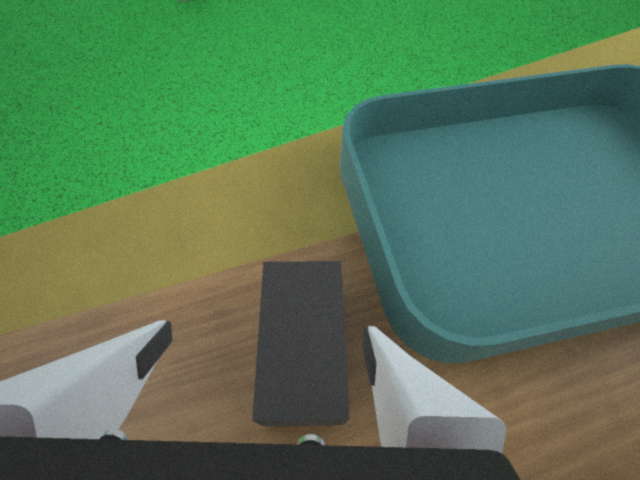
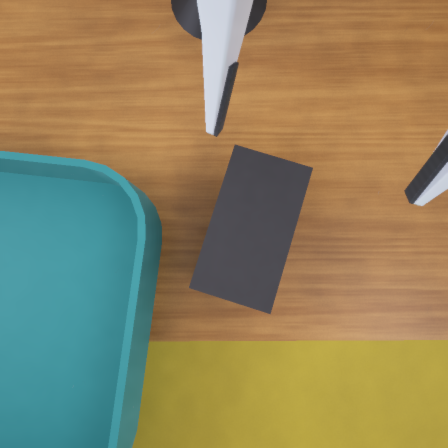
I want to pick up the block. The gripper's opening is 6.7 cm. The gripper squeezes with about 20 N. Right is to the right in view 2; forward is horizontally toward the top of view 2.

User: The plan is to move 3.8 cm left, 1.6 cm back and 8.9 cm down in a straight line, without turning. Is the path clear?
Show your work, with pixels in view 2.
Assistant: Path of the gripper's tip: (311, 164) to (213, 231)
Height above the table: 10.6 cm to 1.7 cm
After 6.7 cm, a finger hits the block at (293, 234).
Answer: No
